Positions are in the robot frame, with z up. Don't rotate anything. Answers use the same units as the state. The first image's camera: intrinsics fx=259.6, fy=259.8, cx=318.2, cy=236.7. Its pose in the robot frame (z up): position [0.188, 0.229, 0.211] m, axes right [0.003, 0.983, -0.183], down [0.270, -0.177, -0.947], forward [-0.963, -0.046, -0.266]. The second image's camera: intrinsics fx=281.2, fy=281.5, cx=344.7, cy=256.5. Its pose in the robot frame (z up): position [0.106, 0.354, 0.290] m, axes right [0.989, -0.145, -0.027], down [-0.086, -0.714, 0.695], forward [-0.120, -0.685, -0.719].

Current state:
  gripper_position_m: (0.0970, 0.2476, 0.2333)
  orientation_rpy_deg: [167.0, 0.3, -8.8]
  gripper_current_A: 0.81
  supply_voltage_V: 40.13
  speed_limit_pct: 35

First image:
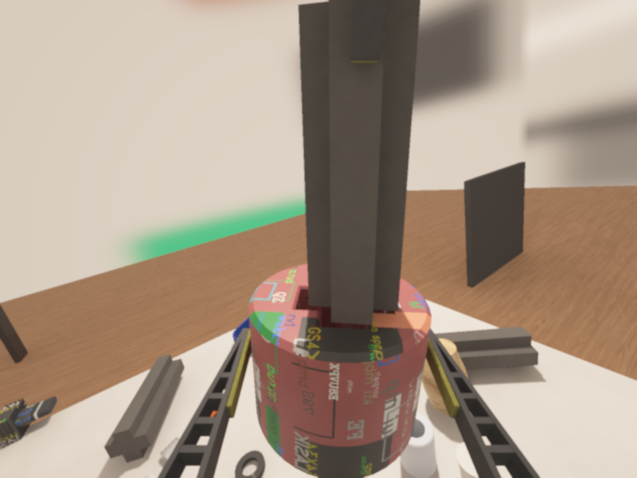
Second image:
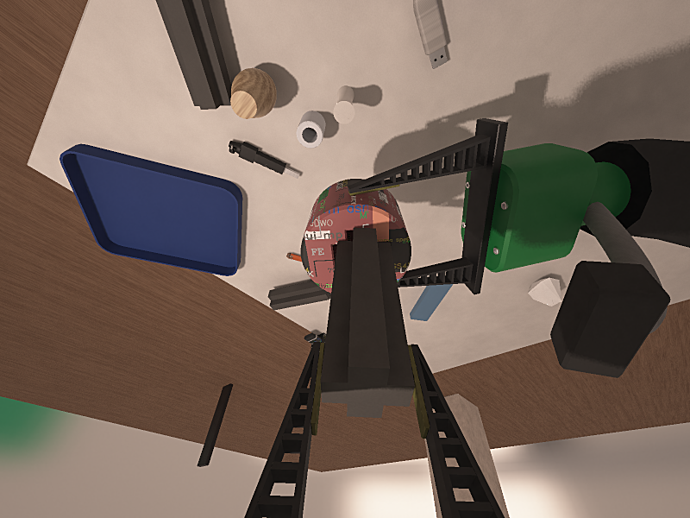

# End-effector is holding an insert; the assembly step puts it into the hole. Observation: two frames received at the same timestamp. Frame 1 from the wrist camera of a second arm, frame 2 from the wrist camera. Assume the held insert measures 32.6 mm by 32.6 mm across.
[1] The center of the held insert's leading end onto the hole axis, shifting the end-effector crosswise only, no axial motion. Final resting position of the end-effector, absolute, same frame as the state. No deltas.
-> (0.0953, 0.2438, 0.2341)

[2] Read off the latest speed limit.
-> 35%
